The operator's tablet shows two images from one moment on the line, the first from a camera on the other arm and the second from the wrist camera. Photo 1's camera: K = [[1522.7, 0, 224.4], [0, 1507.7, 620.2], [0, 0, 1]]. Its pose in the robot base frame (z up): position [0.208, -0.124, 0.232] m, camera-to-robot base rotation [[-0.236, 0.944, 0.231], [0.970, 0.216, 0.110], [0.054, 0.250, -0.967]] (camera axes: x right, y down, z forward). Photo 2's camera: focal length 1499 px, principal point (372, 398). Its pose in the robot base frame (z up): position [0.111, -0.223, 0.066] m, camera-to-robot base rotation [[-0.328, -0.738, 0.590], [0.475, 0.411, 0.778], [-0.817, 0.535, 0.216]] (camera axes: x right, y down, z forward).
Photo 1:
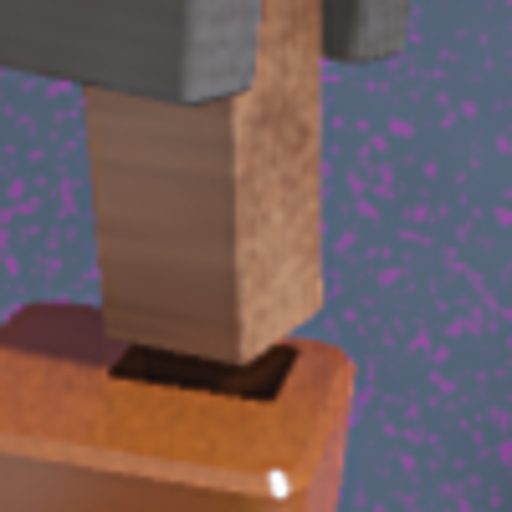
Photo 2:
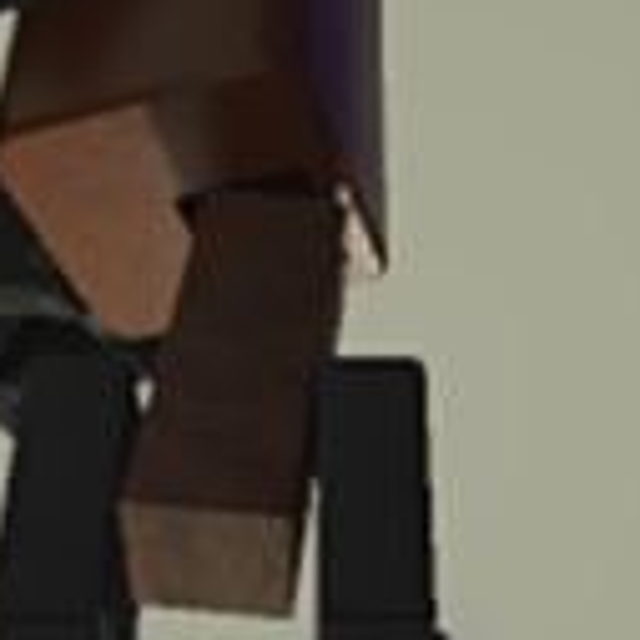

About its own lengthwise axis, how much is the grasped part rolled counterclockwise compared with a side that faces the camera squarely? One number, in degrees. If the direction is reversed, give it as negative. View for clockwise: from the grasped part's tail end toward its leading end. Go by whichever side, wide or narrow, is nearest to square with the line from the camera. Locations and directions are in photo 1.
-32

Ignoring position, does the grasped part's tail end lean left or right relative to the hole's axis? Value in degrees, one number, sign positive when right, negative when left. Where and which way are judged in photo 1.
-7

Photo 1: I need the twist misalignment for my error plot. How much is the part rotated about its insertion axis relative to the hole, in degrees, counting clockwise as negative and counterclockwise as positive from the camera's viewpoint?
-19°

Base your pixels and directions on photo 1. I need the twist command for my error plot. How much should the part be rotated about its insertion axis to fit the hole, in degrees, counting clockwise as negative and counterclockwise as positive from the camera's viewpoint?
19°

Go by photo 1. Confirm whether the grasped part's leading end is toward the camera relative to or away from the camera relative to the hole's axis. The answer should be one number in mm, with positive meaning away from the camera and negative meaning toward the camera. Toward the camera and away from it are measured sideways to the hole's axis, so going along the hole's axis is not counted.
1.6
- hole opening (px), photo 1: (207, 361)
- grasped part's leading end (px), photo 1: (214, 320)
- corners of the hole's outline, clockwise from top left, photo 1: (147, 323), (303, 347), (274, 404), (103, 377)
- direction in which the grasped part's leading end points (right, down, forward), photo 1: [0.04, 0.83, 0.55]
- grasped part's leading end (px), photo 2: (276, 250)
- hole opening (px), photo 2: (262, 230)
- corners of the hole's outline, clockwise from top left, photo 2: (168, 198), (305, 163), (352, 262), (223, 292)
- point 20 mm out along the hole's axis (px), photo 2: (255, 384)
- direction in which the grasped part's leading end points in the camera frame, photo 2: [0.10, -0.73, 0.68]
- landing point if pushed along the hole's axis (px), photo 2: (277, 227)
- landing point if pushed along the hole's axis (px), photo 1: (211, 355)

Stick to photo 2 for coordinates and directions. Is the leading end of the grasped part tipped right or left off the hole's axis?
right

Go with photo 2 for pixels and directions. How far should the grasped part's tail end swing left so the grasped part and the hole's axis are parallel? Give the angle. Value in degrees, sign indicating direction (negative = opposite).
-7
